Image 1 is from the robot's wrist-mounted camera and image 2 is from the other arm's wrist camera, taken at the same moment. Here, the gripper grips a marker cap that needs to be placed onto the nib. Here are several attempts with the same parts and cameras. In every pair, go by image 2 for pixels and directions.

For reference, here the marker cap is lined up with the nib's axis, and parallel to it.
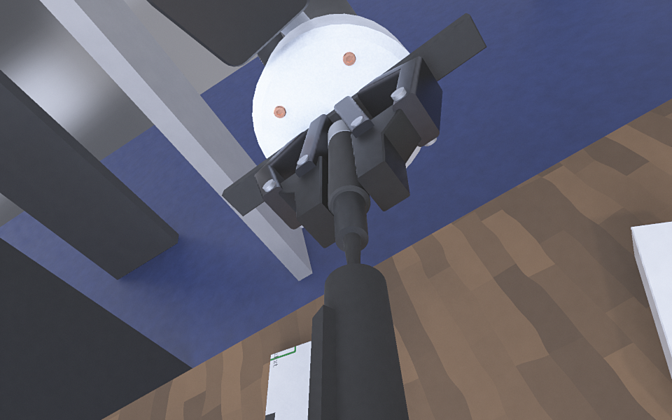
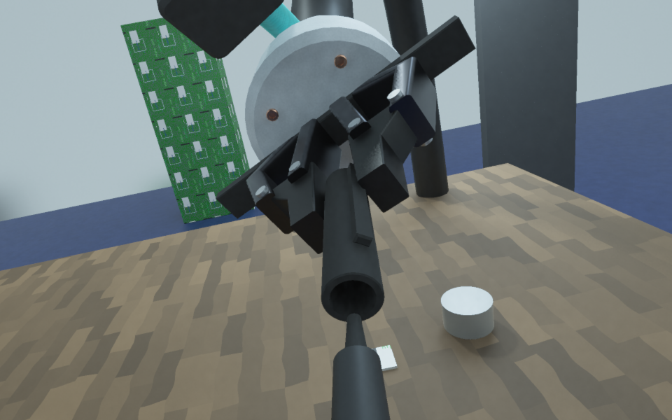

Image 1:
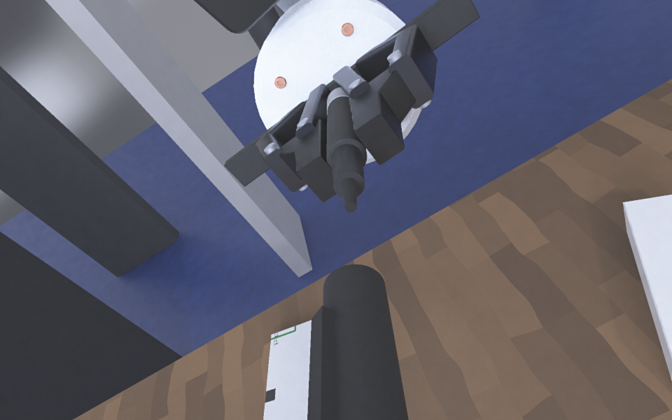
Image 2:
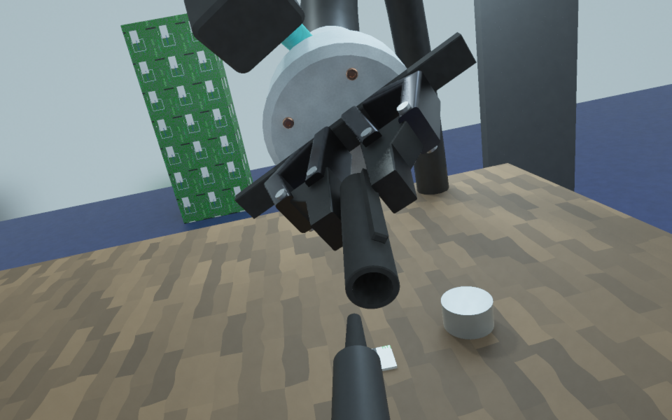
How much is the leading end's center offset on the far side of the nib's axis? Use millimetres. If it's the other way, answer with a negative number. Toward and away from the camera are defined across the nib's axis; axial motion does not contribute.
7.4
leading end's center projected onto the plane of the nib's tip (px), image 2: (380, 345)

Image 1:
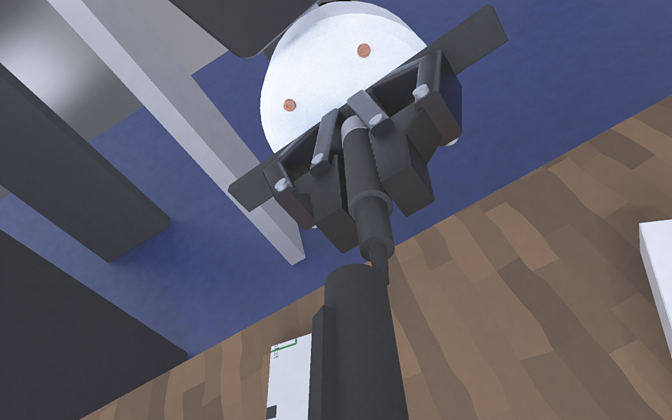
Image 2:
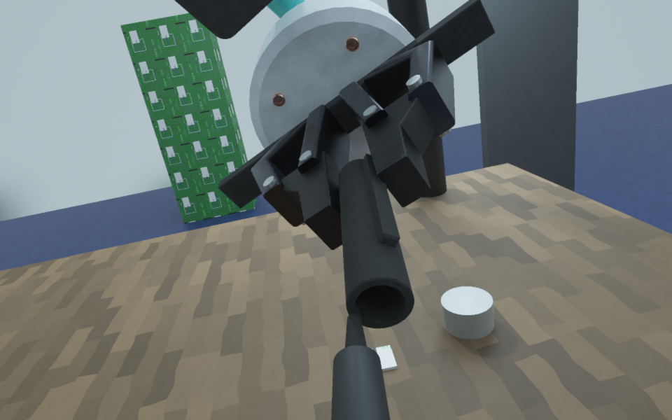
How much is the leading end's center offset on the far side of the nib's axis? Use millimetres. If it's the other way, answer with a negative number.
-2.4
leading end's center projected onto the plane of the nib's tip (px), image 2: (380, 306)

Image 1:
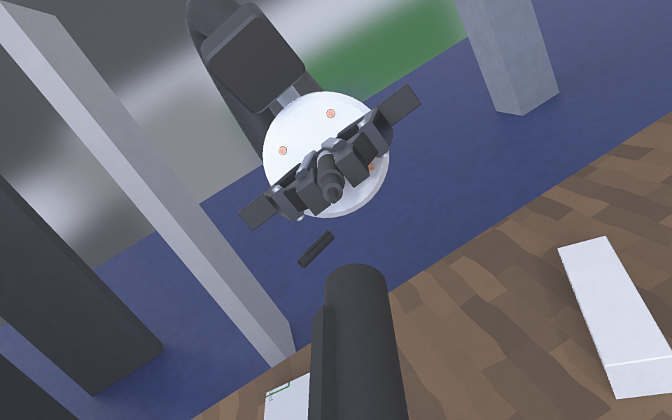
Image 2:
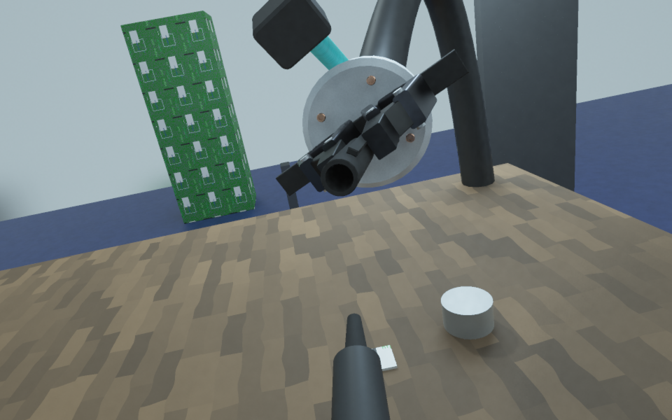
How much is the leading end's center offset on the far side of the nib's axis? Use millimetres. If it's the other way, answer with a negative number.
0.6
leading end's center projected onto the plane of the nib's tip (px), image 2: (344, 321)
